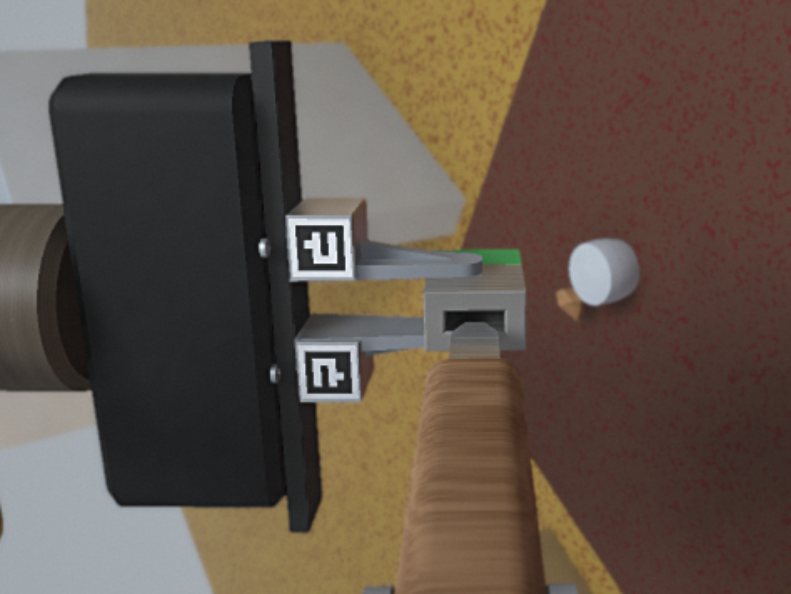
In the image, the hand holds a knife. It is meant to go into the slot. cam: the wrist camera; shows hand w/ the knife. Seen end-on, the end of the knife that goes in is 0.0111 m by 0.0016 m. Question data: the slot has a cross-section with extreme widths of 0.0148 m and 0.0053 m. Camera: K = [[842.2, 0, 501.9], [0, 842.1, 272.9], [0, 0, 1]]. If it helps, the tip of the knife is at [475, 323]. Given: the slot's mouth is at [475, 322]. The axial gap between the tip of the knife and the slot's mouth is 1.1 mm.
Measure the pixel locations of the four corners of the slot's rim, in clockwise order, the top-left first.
[444, 312], [505, 311], [504, 331], [445, 332]
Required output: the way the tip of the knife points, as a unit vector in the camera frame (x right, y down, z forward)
[-0.03, -0.29, 0.96]
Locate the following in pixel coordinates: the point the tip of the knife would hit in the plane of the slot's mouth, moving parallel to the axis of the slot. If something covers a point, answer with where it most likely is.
[475, 322]
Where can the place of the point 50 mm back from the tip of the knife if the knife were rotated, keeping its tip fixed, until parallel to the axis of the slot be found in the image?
[473, 415]
